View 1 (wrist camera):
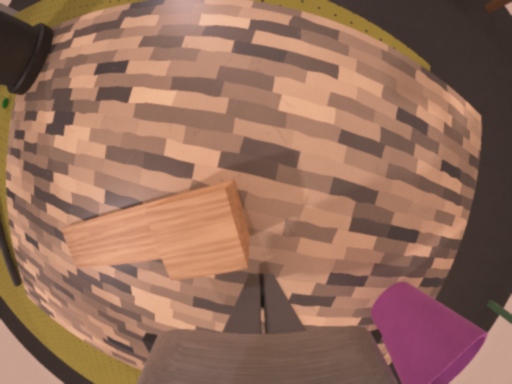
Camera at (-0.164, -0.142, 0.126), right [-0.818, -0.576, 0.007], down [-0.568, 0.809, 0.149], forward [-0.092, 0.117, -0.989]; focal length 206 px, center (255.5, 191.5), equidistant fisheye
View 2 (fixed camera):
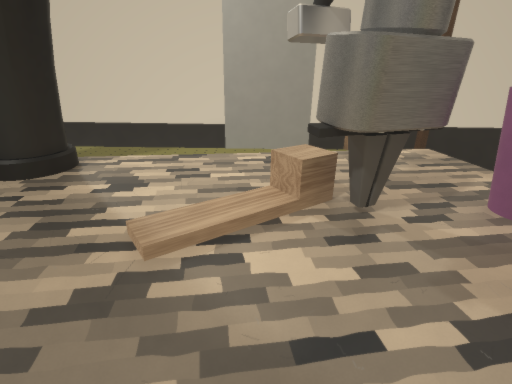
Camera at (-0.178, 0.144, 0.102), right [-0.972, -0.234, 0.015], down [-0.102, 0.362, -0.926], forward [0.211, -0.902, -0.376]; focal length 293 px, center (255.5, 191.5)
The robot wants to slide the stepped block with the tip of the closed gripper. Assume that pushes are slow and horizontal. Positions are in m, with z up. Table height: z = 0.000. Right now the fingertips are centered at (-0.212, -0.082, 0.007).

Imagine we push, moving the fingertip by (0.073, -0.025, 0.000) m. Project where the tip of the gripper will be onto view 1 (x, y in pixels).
(186, 186)

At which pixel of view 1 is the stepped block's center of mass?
(158, 233)

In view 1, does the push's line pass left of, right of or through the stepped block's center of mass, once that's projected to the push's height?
Right of it

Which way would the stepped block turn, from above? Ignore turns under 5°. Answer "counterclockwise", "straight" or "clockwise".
counterclockwise
